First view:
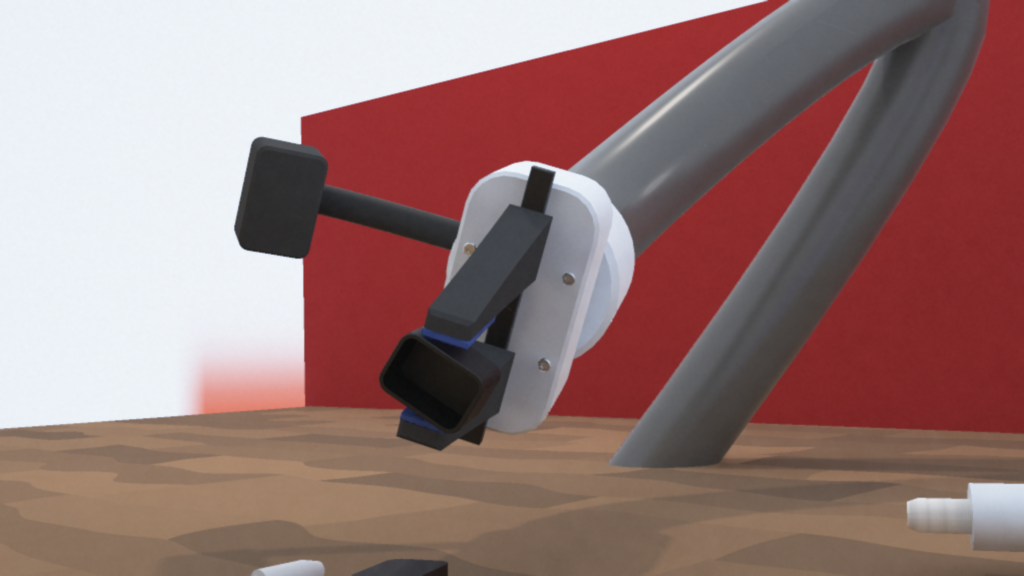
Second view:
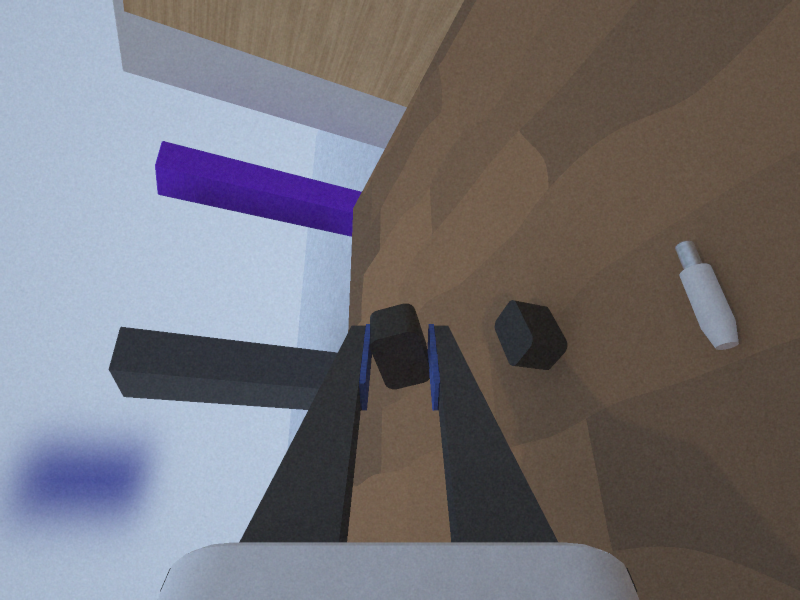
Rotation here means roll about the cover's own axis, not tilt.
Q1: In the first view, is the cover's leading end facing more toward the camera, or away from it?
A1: Toward

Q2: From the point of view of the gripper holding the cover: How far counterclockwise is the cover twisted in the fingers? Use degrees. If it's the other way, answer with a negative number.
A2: +16

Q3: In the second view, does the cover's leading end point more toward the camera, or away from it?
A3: Away

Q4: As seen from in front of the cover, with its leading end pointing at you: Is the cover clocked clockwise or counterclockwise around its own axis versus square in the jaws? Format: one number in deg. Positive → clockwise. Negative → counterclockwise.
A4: +16

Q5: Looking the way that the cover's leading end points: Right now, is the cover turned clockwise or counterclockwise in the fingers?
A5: Counterclockwise
